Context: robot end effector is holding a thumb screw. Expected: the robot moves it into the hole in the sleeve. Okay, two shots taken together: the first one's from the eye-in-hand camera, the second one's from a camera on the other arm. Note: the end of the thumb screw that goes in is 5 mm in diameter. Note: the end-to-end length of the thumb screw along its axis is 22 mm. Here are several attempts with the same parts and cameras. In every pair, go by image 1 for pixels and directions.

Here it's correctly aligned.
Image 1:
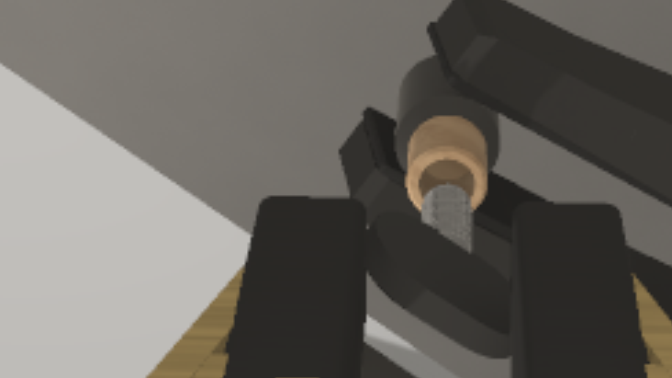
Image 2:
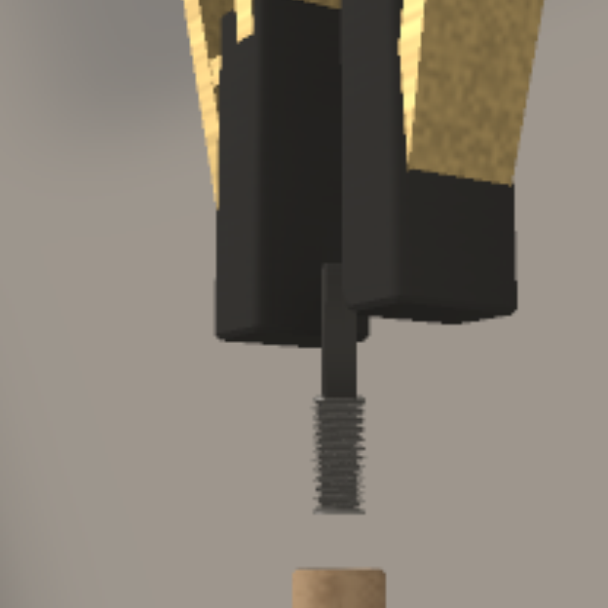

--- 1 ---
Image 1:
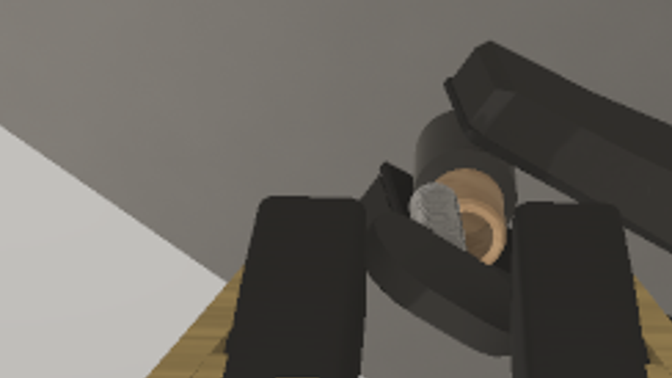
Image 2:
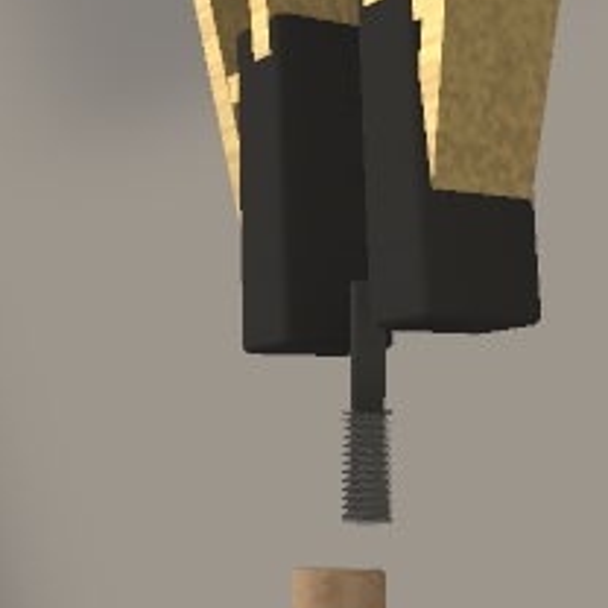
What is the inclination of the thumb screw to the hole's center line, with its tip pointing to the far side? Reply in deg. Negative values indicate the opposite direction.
-3

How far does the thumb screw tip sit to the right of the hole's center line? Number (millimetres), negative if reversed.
-3.2

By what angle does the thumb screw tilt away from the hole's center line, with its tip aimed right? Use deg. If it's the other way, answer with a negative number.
-4
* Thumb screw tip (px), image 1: x=433, y=204

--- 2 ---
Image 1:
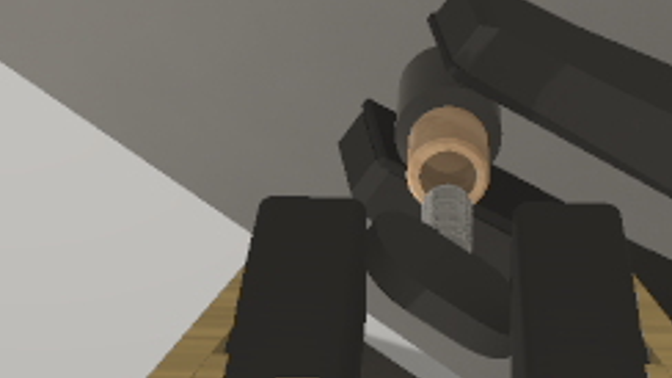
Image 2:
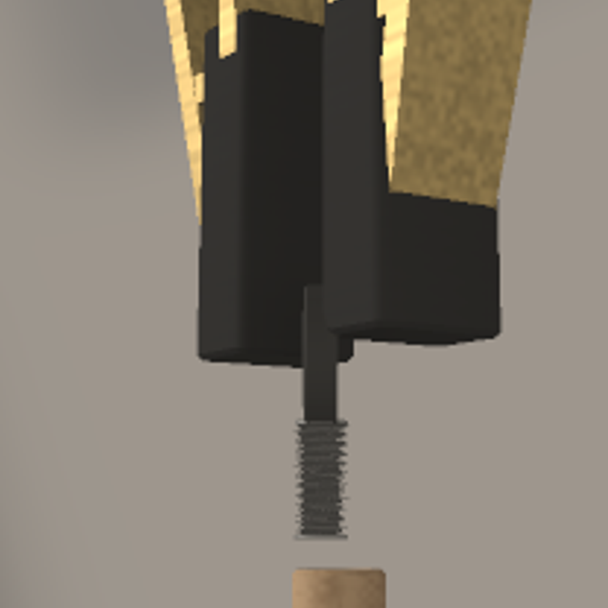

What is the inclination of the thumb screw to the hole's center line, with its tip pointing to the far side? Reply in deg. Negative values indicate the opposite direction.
0

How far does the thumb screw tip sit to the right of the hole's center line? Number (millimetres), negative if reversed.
-0.1

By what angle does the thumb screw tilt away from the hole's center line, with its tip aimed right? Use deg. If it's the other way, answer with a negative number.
0
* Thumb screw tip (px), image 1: x=446, y=205

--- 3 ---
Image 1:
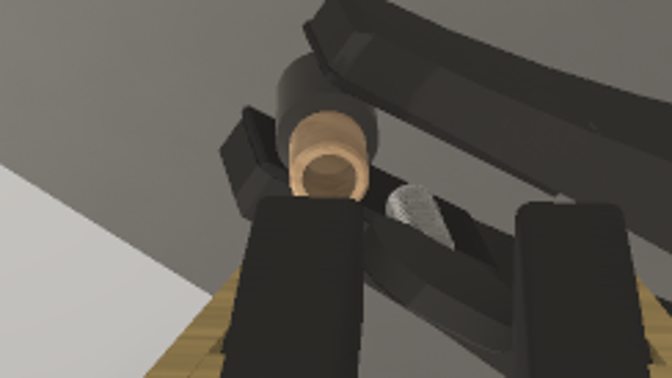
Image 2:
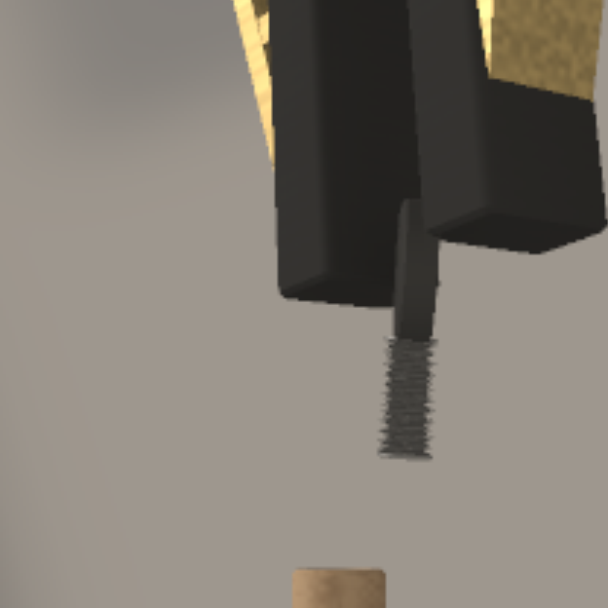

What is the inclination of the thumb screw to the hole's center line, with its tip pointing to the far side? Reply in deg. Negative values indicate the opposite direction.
-1

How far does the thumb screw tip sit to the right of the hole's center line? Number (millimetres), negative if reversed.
7.8

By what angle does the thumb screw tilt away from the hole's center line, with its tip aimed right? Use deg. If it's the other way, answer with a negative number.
-7
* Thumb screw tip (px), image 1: x=409, y=205

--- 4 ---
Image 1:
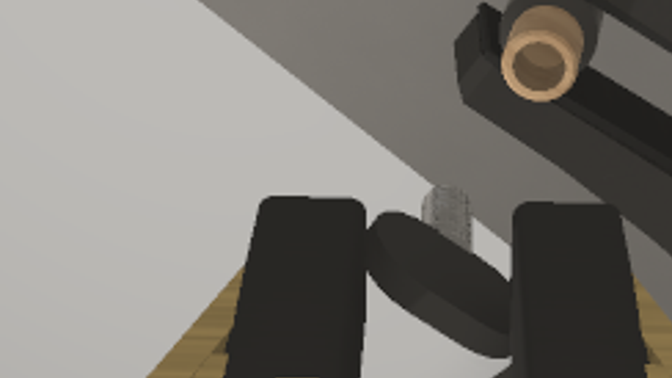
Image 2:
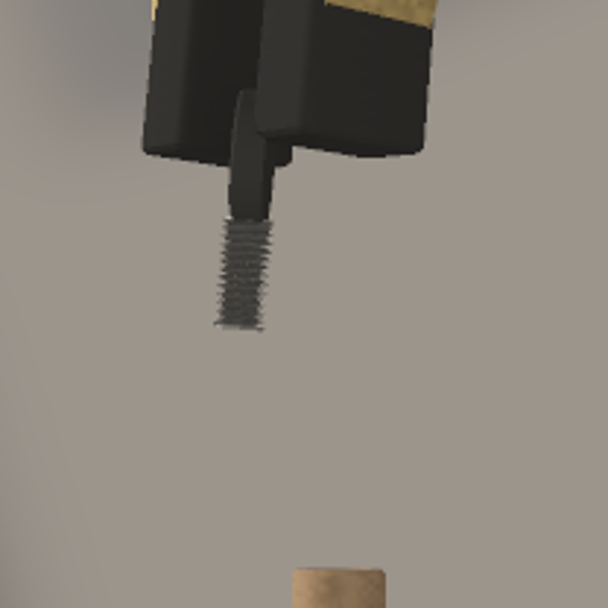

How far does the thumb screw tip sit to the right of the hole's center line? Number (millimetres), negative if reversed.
-4.6

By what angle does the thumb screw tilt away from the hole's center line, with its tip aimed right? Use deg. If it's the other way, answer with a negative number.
-8
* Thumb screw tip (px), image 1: x=446, y=205

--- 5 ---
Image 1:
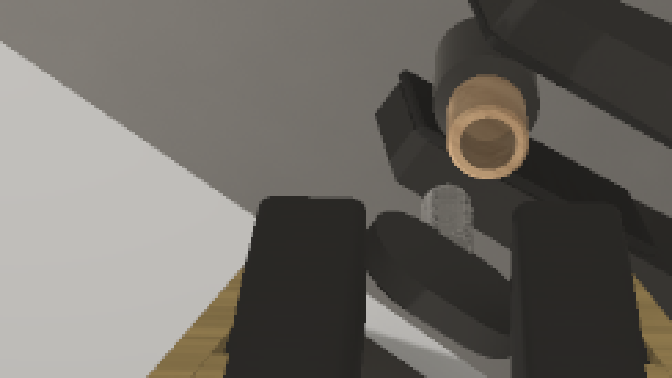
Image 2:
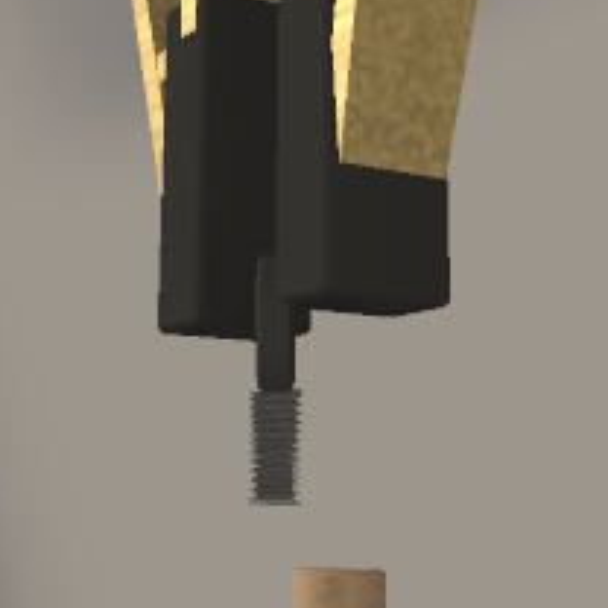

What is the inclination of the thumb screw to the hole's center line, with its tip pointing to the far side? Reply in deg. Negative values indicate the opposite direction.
0

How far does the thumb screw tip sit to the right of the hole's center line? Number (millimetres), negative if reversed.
-4.2

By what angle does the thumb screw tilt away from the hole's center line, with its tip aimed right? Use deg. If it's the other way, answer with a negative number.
0
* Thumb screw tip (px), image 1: x=446, y=205
